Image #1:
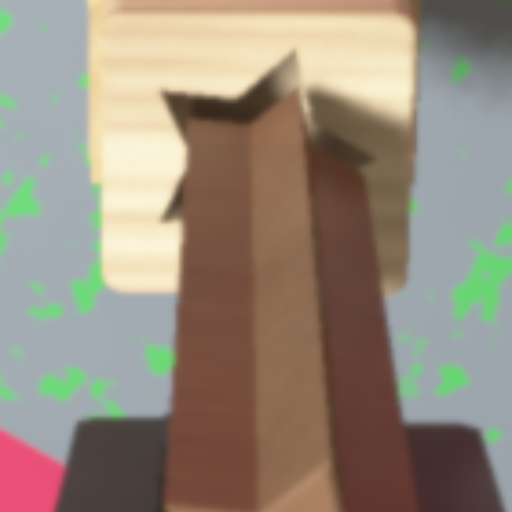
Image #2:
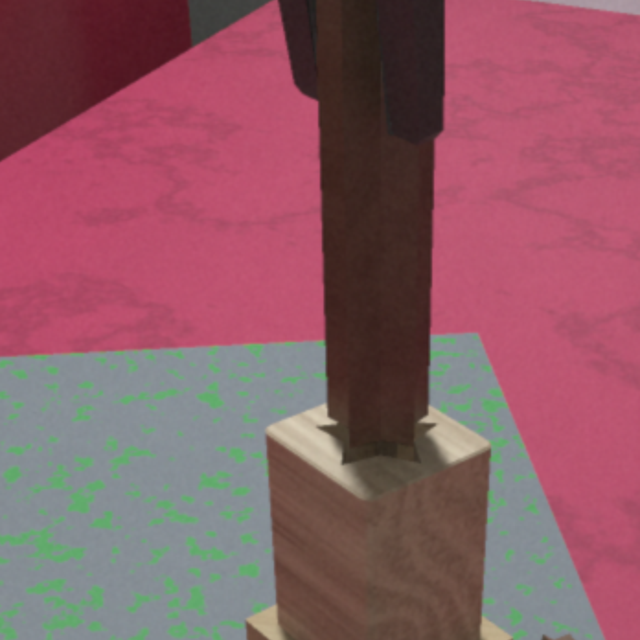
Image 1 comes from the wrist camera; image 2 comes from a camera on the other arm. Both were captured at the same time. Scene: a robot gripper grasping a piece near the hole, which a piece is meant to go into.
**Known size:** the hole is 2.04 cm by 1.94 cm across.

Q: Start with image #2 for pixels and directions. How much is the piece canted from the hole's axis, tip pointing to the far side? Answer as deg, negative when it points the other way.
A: 0
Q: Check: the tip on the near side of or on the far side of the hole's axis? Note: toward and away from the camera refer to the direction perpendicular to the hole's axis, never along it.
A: Near side
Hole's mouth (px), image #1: (256, 157)
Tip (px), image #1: (266, 172)
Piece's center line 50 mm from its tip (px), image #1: (276, 418)
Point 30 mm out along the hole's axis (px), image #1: (258, 286)
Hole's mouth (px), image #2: (378, 435)
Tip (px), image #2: (379, 426)
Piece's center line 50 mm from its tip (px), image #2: (378, 107)
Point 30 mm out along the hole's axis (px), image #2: (377, 259)
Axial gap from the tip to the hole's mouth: 2 mm
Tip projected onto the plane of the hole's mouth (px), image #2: (379, 439)
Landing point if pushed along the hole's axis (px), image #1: (266, 163)
